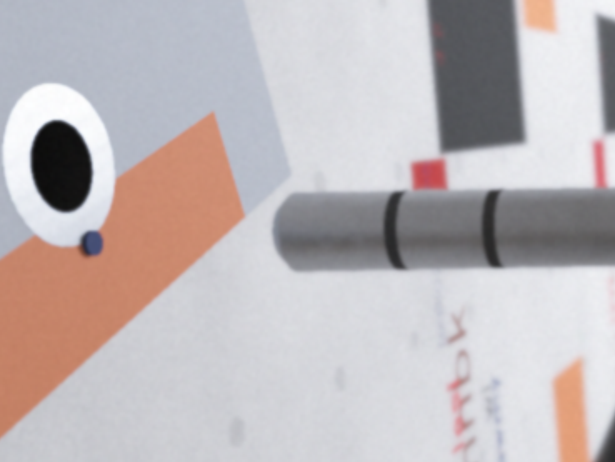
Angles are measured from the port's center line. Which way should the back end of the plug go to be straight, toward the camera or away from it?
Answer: Toward the camera, by 2°.
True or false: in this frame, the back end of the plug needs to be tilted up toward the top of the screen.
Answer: True
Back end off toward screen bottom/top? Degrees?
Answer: Toward screen bottom, 2°
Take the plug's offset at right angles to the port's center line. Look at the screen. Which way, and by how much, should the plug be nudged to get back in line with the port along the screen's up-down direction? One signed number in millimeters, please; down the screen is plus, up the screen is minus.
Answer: -5.8 mm
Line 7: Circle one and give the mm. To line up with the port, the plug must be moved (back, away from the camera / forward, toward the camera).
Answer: Forward, toward the camera, 5.2 mm
